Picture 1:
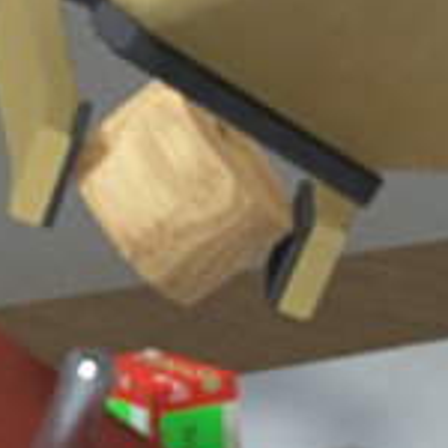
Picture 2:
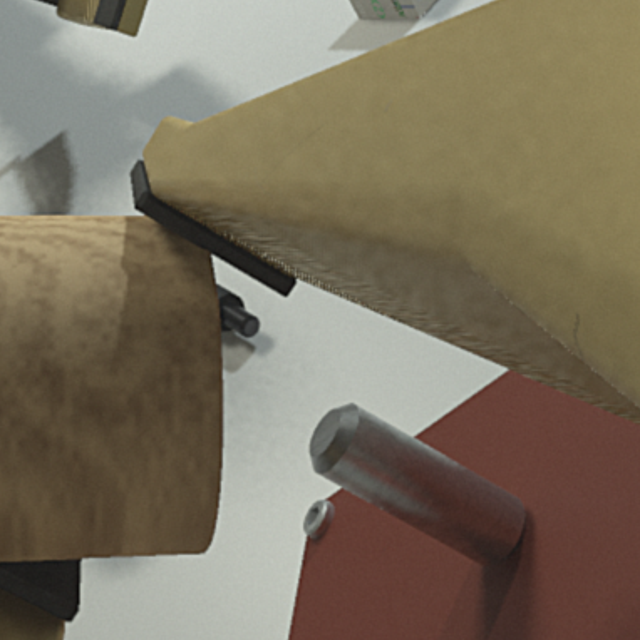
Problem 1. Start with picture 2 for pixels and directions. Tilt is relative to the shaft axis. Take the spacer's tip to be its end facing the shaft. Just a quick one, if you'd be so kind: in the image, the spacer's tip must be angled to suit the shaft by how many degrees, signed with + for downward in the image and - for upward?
+30°
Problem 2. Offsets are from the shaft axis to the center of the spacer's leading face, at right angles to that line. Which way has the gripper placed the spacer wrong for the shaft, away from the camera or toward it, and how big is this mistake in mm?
Toward the camera, 12.4 mm.
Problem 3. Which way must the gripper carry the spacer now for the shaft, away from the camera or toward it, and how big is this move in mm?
Away from the camera, 12.4 mm.
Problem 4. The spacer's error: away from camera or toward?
Toward the camera.
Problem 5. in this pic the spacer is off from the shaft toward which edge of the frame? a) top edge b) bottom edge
b
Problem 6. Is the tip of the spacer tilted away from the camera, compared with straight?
No
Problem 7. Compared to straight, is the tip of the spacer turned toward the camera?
Yes
